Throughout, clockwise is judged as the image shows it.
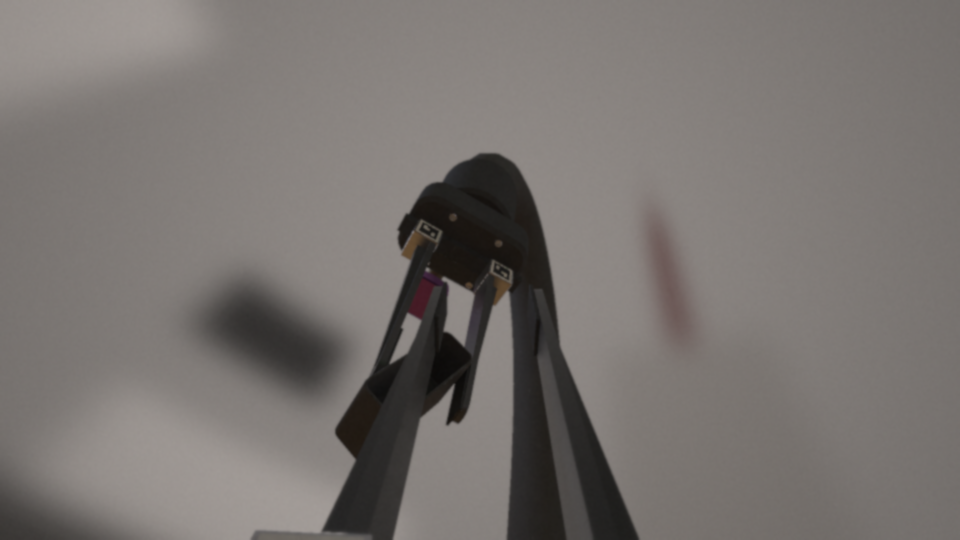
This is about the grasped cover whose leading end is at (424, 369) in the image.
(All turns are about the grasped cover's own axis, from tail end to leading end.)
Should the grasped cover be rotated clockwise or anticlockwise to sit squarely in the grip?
anticlockwise
